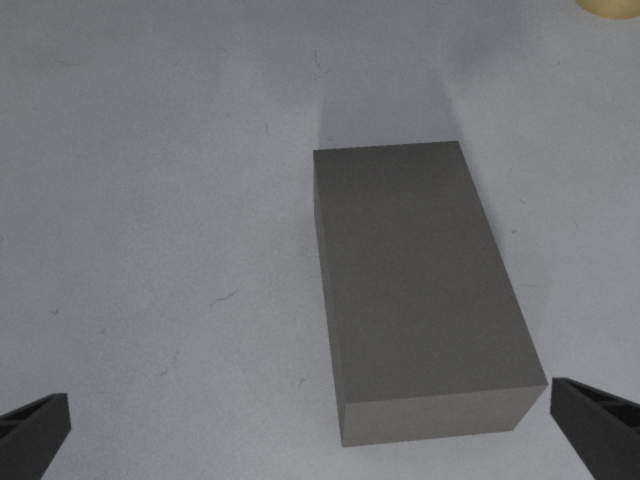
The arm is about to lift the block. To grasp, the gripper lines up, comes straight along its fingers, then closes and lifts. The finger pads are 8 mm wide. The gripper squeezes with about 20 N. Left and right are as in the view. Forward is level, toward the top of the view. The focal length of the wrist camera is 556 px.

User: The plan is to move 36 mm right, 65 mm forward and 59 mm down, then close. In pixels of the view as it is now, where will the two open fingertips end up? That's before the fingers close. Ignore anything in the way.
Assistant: (277, 296) and (552, 289)

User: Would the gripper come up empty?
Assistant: No.

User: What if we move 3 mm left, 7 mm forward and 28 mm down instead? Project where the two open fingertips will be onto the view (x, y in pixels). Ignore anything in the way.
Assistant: (102, 426) and (495, 413)

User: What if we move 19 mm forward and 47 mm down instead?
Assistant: (144, 408) and (482, 398)

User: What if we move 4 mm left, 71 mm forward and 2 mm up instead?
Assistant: (121, 163) and (473, 155)

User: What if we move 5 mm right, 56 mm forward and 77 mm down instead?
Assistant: (196, 342) and (460, 334)

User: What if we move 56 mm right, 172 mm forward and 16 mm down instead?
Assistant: (331, 24) and (567, 19)
